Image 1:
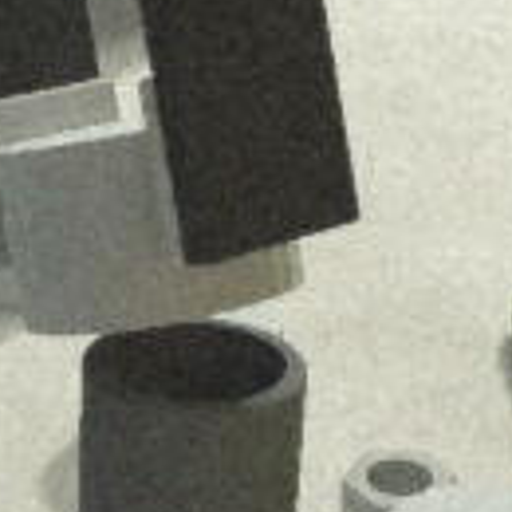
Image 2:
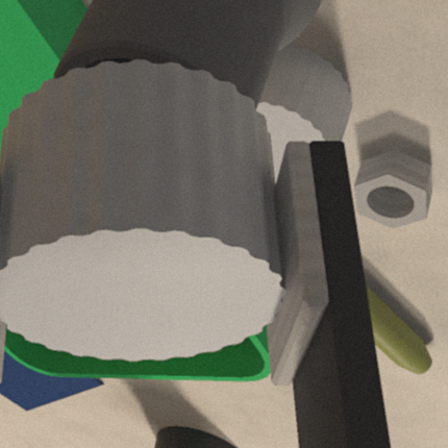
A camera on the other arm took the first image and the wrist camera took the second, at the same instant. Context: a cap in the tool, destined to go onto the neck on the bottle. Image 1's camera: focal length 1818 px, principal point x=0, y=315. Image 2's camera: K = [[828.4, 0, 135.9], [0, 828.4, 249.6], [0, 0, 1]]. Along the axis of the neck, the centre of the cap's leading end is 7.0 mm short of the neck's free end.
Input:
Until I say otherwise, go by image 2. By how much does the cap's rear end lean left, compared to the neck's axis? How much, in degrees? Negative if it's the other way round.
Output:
-19.1
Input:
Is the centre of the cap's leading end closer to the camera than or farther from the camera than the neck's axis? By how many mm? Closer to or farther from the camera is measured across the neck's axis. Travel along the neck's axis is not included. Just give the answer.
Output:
closer, 3 mm
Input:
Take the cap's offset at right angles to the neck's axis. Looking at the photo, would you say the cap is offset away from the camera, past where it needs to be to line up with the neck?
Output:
No
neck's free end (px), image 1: x=193, y=360
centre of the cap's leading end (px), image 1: x=164, y=303
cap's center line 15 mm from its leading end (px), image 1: x=139, y=162
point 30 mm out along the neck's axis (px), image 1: x=206, y=90
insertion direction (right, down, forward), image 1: [0.00, 0.91, 0.41]
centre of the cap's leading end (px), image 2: x=136, y=151
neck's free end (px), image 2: x=144, y=120
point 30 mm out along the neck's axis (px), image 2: x=48, y=336
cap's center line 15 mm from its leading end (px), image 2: x=136, y=270
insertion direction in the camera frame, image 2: [0.33, -0.81, 0.47]
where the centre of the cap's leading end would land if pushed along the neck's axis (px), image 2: x=156, y=105
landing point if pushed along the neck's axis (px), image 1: x=162, y=363
